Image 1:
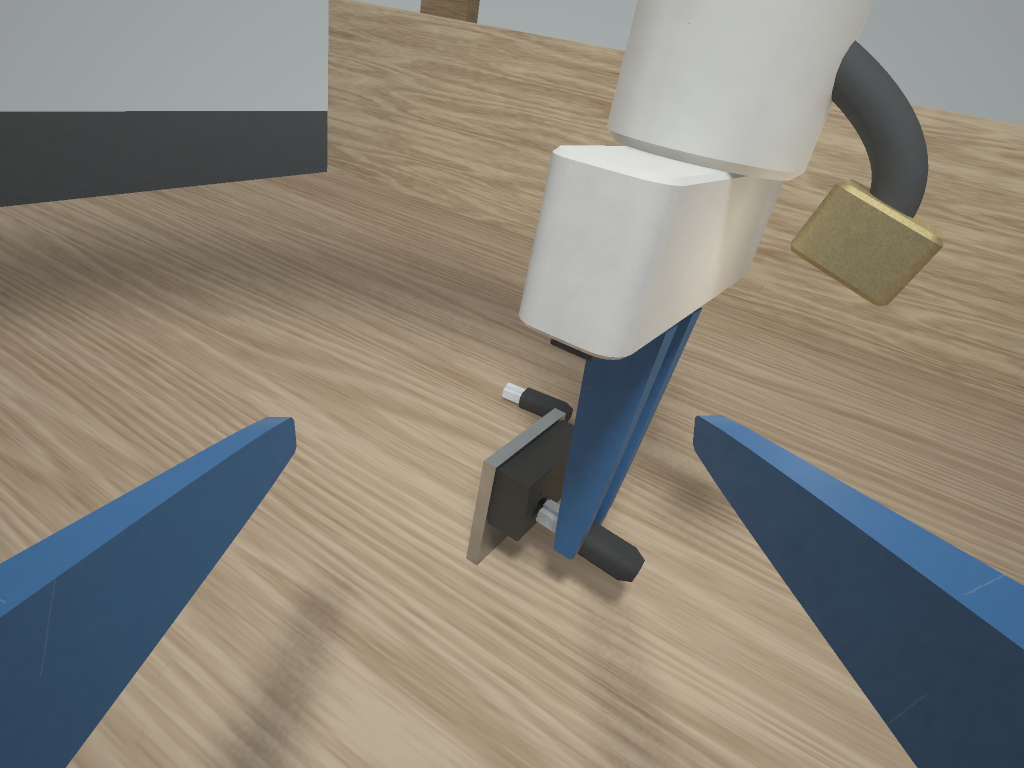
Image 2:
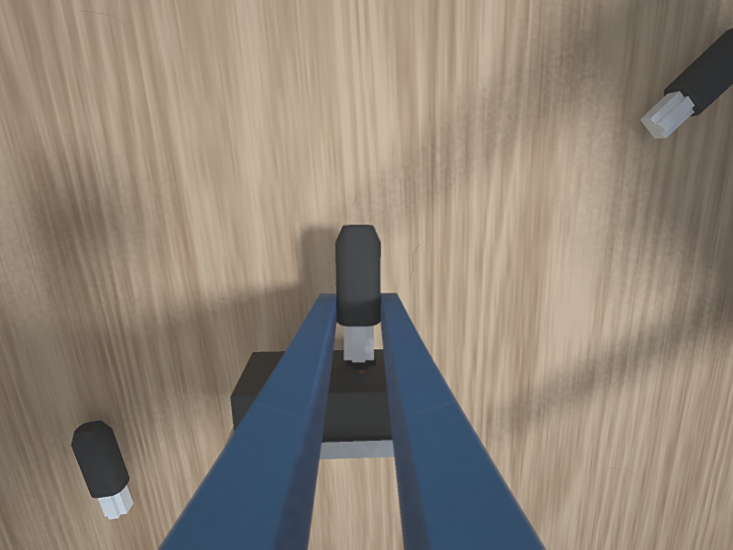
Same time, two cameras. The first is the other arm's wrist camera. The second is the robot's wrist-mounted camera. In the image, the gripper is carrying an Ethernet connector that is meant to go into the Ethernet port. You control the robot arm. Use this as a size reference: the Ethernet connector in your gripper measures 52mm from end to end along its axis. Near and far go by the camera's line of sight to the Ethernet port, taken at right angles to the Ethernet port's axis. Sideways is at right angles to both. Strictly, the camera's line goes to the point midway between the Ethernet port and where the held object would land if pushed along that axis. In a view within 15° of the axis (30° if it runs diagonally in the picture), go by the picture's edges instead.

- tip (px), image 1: (543, 509)
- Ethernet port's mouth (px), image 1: (538, 507)
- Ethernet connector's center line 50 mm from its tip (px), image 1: (633, 568)
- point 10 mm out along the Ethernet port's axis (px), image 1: (556, 517)
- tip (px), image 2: (358, 356)
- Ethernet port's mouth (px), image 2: (360, 362)
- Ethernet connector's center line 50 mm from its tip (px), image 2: (358, 232)
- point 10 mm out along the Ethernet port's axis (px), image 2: (360, 339)
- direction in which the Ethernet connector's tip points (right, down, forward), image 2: [0.00, 0.98, 0.21]
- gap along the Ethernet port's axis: 2.2 mm
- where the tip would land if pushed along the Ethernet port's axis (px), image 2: (359, 361)
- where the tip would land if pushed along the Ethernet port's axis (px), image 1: (539, 507)

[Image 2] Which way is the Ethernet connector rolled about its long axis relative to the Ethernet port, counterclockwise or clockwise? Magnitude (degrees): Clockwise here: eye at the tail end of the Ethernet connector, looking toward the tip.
clockwise, 2 degrees

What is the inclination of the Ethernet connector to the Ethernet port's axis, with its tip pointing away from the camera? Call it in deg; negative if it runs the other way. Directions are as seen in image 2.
-3

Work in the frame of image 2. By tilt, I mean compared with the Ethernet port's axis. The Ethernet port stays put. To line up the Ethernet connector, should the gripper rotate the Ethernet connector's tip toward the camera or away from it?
Rotate the tip 3° away from the camera.

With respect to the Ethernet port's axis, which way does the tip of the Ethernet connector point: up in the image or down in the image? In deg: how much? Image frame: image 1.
up, 3 degrees

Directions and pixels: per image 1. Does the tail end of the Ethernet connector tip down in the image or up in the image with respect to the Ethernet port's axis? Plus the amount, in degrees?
down, 3 degrees
